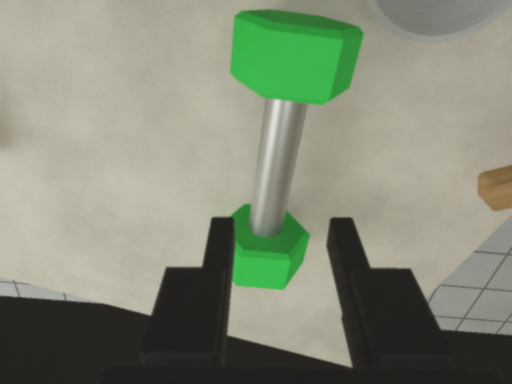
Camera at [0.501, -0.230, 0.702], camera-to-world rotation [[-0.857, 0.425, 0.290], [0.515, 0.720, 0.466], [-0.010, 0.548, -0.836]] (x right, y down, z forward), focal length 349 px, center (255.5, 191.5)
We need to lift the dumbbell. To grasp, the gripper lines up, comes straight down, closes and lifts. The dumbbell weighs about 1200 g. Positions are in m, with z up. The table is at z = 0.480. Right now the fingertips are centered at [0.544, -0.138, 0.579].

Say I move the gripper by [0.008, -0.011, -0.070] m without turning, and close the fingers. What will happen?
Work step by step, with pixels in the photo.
Open fingertips: [221, 151] and [289, 151]
Their height above the table: 0.029 m
Way in: a finger hits the dumbbell at [293, 147].
Answer: A finger hits the dumbbell on the way in.
